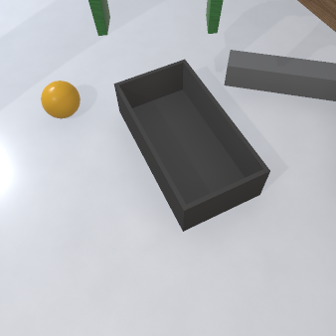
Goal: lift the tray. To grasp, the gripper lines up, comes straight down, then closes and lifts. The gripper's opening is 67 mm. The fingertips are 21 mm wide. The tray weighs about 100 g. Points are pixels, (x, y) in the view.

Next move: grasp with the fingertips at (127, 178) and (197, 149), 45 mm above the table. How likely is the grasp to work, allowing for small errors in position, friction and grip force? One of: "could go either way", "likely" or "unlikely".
could go either way
